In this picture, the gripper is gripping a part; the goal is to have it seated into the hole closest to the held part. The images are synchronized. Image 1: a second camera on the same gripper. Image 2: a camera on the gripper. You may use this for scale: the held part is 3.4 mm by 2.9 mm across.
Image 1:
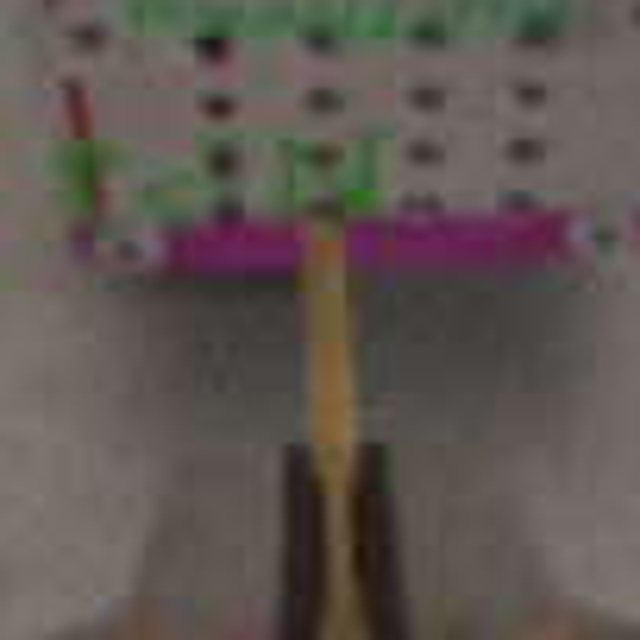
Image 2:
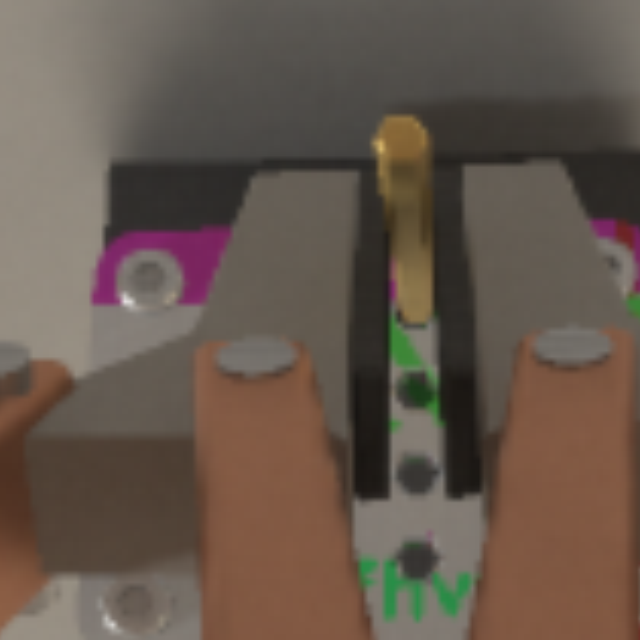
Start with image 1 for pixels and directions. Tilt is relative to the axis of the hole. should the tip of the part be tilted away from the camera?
no

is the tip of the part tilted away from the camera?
yes

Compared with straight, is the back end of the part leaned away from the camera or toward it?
Toward the camera
